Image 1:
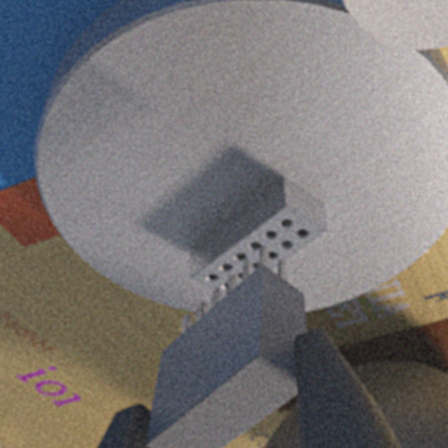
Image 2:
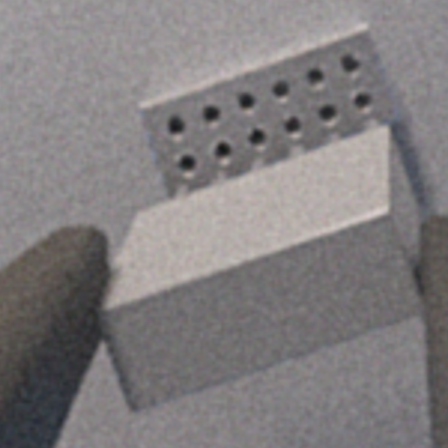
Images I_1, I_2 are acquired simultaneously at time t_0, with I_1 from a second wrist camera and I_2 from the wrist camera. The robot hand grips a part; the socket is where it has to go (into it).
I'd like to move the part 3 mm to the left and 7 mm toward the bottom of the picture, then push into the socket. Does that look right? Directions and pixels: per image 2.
No. That move goes the wrong way. Tilt the part's tail end 3 degrees to the right and 13 degrees toward the top of the picture, pivoting on its leading end. Shift the part 3 mm to the left and 7 mm toward the top of the picture. Then push it straight in.
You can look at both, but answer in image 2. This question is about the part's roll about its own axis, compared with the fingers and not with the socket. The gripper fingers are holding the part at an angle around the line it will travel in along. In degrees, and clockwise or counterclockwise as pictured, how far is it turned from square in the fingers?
17 degrees, counterclockwise
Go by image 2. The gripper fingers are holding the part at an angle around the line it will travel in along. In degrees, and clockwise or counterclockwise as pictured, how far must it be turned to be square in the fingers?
17 degrees, clockwise
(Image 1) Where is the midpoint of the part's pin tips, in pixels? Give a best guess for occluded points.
(233, 290)
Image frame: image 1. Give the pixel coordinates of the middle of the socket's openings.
(256, 256)
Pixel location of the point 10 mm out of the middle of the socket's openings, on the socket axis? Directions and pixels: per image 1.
(257, 290)
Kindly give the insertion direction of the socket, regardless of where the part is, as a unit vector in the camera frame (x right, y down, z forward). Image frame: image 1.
[-0.05, -0.73, 0.68]
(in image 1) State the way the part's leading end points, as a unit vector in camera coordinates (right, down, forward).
[0.00, -0.56, 0.83]
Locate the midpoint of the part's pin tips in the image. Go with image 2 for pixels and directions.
(285, 178)
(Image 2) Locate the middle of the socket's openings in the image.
(269, 113)
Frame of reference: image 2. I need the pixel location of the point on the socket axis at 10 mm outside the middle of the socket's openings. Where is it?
(267, 121)
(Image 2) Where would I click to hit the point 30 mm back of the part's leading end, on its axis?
(263, 290)
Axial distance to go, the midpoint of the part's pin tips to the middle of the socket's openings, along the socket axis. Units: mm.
13 mm
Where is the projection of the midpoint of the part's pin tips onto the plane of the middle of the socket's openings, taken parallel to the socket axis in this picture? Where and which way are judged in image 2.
(287, 163)
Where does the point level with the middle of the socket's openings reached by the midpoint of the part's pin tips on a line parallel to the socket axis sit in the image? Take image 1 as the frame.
(233, 244)
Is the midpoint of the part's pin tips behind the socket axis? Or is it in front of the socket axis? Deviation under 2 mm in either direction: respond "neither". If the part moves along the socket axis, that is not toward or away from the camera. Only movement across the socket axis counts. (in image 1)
In front
